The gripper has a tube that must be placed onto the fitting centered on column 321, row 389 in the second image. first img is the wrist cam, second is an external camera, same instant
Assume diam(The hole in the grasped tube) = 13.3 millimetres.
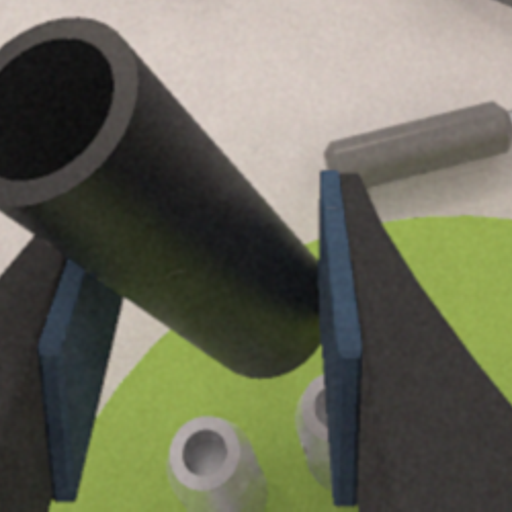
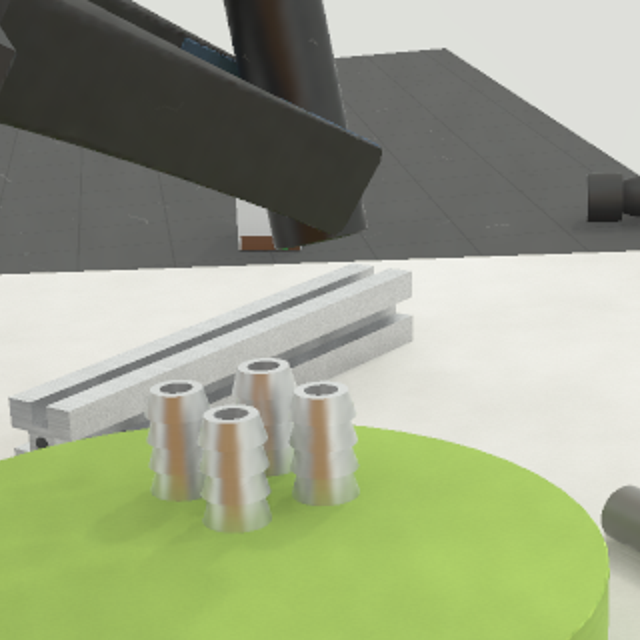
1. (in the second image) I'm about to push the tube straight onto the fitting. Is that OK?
Not yet. Tilt the tube's top 9° to the right and 11° toward the viewer, pivoting on its bottom. Move the tube 1.3 mm to the left and 7.4 mm toward the viewer. Then guide it straight on.
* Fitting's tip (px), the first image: (336, 406)
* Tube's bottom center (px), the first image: (267, 308)
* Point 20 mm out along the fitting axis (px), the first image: (325, 352)
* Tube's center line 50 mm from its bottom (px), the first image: (67, 129)
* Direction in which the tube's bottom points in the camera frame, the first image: [0.36, 0.52, 0.77]
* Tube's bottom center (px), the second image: (321, 239)
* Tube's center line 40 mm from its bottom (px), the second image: (277, 22)
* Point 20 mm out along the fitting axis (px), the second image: (316, 286)
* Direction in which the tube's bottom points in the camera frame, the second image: [0.22, 0.96, 0.16]
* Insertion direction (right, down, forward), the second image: [0.08, 0.93, 0.36]
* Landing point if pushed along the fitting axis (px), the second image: (327, 377)
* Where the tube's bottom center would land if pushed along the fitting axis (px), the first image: (289, 384)

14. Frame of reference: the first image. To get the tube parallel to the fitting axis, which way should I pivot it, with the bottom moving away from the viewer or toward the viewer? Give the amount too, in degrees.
Toward, 3°
